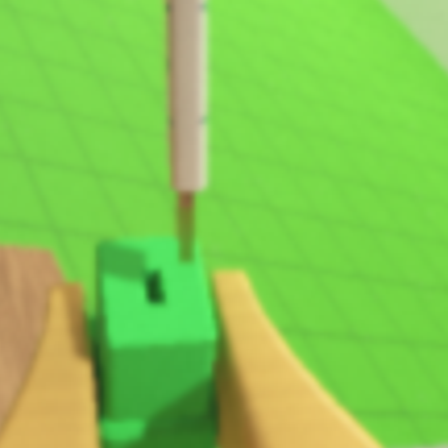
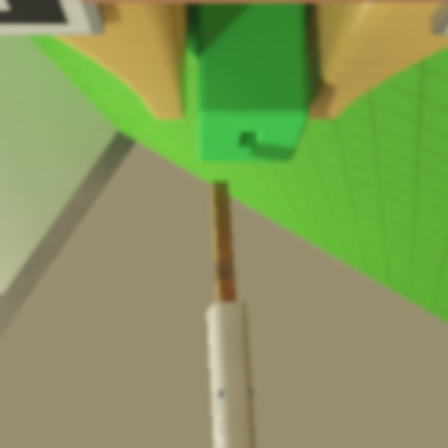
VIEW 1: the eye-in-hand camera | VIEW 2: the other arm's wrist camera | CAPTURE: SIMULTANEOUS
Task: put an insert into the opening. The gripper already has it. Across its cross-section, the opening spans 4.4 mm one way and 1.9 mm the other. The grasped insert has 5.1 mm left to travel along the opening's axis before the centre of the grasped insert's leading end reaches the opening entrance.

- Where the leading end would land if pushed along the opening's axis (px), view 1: [183, 278]
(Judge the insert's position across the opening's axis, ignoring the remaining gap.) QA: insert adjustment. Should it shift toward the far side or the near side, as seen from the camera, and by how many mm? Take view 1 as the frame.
Near side, 1 mm
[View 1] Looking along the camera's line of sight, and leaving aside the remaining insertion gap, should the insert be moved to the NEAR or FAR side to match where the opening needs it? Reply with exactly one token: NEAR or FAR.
NEAR
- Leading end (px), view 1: [185, 248]
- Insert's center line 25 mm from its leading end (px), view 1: [183, 68]
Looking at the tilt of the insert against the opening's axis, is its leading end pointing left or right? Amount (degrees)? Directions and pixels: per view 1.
Right, 3°
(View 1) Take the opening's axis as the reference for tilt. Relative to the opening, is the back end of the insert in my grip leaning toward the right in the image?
No
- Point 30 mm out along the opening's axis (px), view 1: [161, 78]
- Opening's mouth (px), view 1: [153, 286]
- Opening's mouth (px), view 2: [249, 140]
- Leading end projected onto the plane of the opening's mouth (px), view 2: [218, 142]
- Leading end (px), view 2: [218, 185]
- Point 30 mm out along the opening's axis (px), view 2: [255, 422]
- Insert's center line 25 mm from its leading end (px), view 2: [232, 421]
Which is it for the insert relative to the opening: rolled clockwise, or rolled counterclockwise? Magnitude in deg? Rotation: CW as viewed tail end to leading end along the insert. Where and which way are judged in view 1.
Unclear from this view: somewhere between 12° clockwise and 18° counterclockwise. A closer look or another angle would help.
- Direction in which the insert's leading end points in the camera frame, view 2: [-0.05, -0.97, 0.24]
